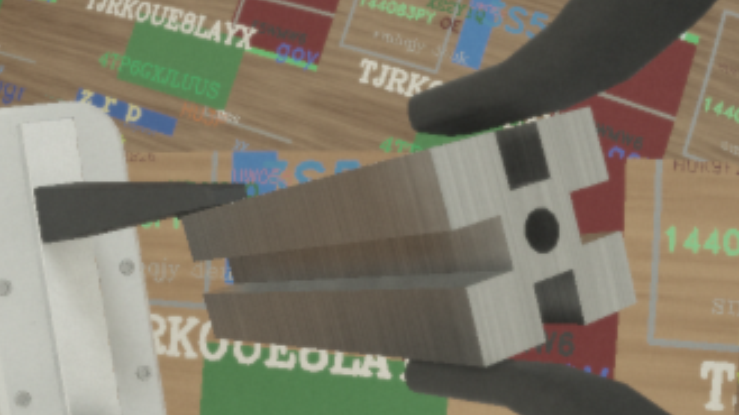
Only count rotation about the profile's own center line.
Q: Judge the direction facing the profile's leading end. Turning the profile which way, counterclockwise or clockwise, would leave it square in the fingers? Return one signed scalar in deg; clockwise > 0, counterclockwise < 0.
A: -18
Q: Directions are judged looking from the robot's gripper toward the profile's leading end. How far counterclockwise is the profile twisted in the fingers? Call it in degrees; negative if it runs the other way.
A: 18
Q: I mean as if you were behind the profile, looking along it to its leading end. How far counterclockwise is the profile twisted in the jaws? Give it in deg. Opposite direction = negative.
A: 18
